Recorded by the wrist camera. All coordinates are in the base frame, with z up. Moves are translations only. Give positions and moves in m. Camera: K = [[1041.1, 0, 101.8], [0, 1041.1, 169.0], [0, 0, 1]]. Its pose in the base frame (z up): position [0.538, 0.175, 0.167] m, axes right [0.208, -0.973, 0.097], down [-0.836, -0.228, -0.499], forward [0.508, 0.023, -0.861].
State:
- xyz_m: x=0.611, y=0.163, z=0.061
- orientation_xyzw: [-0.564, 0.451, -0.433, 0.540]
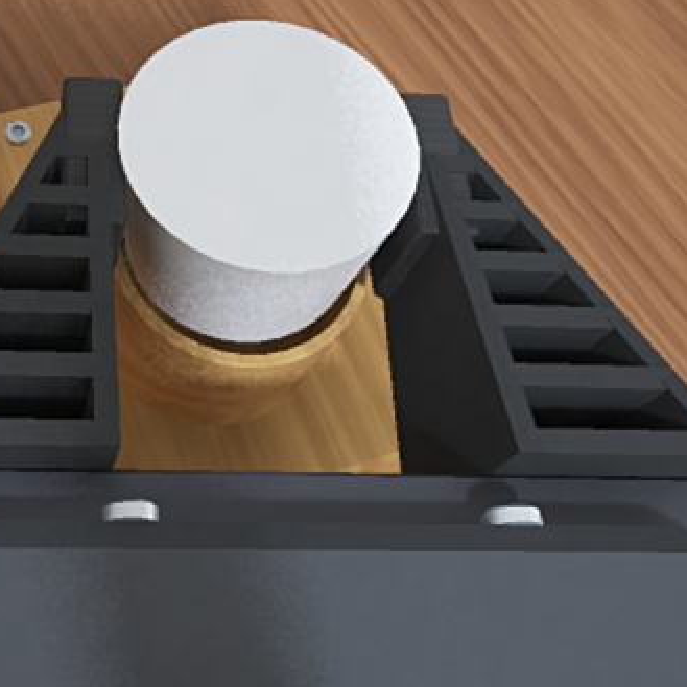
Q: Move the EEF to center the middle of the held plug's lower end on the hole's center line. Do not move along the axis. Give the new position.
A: x=0.612, y=0.162, z=0.061
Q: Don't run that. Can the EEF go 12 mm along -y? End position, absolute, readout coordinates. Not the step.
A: x=0.611, y=0.151, z=0.061
